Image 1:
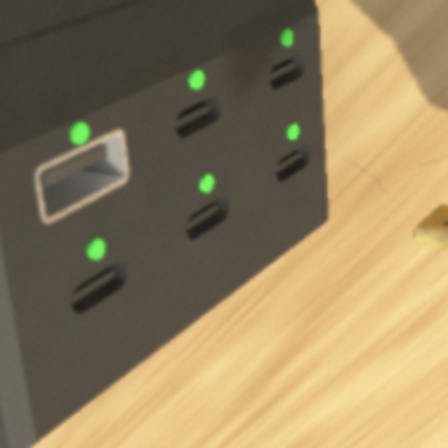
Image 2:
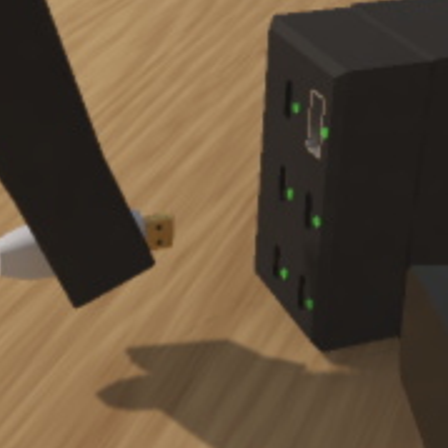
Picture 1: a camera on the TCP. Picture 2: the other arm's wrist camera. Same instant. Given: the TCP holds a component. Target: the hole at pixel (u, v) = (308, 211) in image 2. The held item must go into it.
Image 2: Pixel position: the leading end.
x=171, y=229
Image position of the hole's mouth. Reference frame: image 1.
x=198, y=116
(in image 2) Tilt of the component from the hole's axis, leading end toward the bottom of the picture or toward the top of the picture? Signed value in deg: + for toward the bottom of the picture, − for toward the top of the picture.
0.0
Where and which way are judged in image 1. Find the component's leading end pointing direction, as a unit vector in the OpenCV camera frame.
[-0.92, -0.17, 0.36]
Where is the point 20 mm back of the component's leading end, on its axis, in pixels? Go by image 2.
x=80, y=244
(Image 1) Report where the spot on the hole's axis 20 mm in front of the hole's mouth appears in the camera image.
x=354, y=139
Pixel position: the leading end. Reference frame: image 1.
x=427, y=223
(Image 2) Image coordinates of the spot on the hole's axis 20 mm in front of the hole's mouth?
x=219, y=226
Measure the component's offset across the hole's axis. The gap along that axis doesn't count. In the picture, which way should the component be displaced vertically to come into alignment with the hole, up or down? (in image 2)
Down
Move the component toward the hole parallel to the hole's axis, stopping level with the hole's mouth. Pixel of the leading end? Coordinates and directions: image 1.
x=233, y=189
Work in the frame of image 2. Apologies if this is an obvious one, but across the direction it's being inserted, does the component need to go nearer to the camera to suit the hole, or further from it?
nearer
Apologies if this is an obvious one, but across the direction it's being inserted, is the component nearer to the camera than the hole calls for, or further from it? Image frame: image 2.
further
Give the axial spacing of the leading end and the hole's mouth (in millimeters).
26.0
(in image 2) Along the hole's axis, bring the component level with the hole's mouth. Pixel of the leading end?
x=283, y=210
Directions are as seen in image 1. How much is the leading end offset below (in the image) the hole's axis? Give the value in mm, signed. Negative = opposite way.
+7.9
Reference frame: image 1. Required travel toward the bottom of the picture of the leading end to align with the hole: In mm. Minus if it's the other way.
-7.9
